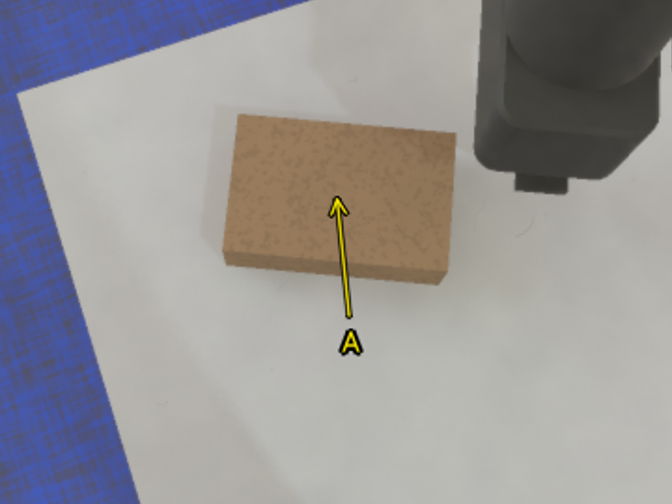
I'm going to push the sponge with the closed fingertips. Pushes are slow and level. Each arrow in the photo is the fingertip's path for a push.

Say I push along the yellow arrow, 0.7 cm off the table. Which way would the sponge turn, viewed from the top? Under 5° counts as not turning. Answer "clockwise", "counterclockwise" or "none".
none
